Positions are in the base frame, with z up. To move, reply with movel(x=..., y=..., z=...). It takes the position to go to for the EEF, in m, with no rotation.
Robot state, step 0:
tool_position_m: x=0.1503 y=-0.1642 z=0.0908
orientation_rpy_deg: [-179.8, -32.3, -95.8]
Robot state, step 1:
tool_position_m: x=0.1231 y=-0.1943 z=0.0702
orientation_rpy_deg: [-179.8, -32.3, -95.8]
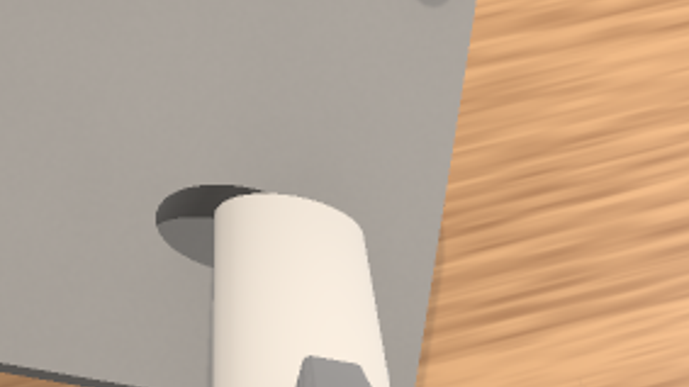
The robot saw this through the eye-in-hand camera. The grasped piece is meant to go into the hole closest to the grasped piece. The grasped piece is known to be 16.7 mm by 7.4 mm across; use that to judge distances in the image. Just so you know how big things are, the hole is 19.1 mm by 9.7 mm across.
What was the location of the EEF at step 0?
x=0.1503 y=-0.1642 z=0.0908
